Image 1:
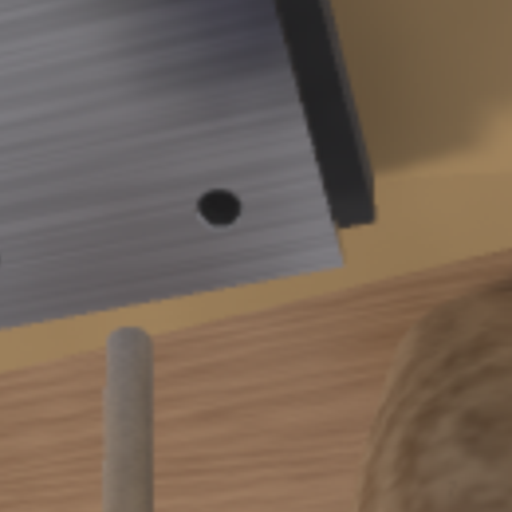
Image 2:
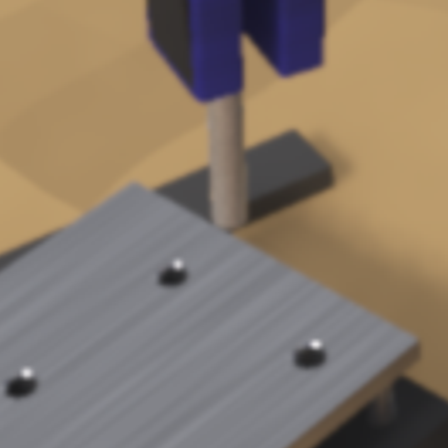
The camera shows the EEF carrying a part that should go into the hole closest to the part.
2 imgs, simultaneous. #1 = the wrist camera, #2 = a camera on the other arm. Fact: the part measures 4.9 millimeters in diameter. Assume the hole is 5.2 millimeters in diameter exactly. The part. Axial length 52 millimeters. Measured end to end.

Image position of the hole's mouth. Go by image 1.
[219, 210]
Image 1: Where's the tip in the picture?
[129, 343]
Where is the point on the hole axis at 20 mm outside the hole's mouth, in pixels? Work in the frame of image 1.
[208, 299]
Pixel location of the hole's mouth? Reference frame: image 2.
[309, 355]
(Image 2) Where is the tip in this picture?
[229, 217]
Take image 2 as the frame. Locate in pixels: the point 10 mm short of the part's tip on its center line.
[227, 162]
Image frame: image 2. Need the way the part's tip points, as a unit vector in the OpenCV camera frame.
[-0.04, 0.65, 0.76]
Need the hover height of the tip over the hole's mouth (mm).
30.5 mm
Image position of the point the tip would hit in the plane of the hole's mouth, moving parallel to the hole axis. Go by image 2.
[264, 373]
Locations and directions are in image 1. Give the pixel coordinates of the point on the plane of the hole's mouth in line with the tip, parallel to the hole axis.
[157, 201]
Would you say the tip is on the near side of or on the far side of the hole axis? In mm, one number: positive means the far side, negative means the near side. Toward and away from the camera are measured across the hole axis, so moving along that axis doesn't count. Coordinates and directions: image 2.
-1.9
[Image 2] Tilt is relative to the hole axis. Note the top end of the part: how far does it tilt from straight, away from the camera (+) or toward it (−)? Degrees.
-4°
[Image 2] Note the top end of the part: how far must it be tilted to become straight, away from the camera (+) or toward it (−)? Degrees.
4°
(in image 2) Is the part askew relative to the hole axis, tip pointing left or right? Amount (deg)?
left, 8°
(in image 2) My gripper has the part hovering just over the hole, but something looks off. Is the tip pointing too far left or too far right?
Too far left.
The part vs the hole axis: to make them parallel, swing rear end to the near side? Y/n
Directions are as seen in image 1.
yes
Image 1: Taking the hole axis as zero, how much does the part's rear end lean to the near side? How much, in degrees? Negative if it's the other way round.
-6
